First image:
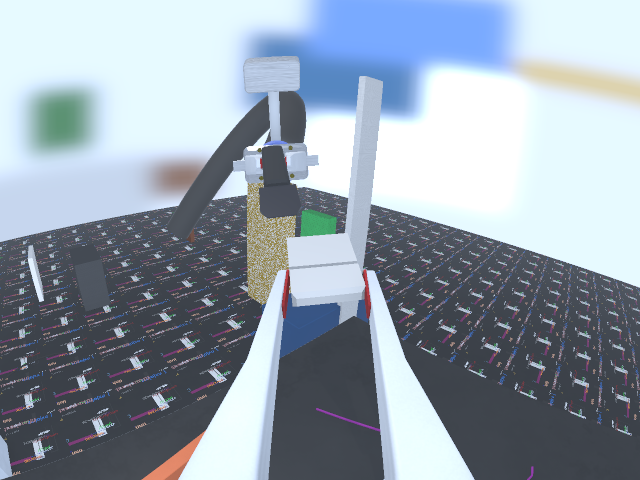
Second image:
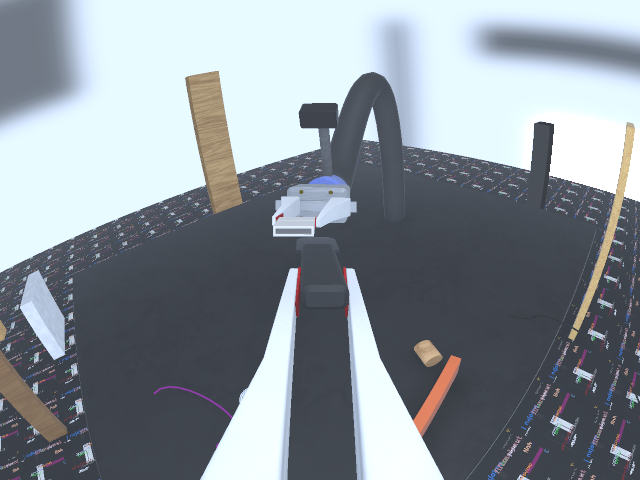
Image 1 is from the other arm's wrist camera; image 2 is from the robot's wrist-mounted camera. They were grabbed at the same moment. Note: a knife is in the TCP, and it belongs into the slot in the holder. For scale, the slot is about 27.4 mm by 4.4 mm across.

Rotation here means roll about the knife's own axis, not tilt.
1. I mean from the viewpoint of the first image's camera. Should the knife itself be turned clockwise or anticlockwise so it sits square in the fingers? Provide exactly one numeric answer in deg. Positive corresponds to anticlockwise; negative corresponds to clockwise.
0
